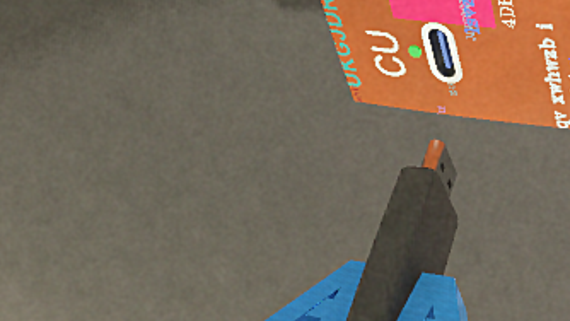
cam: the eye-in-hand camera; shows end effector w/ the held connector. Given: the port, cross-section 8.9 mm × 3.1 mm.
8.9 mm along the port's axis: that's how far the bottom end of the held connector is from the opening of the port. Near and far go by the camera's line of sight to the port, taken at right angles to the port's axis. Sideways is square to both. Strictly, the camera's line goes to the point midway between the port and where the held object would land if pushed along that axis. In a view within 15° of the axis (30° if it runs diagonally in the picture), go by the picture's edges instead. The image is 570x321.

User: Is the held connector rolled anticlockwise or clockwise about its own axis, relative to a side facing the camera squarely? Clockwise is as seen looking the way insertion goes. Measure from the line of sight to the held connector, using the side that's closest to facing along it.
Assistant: Anticlockwise
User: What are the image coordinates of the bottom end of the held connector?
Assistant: [443, 157]
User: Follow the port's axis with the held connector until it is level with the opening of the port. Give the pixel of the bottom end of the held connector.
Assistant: [462, 117]
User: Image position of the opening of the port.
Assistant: [442, 53]
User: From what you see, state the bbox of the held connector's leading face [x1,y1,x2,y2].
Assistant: [430, 138, 457, 176]
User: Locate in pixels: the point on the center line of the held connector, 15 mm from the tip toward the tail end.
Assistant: [416, 239]
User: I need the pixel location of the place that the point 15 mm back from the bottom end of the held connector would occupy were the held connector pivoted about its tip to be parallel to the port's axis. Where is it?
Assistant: [408, 236]
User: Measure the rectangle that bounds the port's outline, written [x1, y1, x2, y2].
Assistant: [428, 28, 455, 77]
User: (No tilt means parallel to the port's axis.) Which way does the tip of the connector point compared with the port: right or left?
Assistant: Left
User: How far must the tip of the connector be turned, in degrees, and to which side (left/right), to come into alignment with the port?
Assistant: 4 degrees, right
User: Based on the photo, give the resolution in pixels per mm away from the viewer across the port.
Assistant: 4.8
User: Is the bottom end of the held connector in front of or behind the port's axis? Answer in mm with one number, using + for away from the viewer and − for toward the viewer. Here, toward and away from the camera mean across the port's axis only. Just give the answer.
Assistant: 10.1
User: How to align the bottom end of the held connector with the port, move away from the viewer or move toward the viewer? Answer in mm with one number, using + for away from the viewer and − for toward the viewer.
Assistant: -10.1
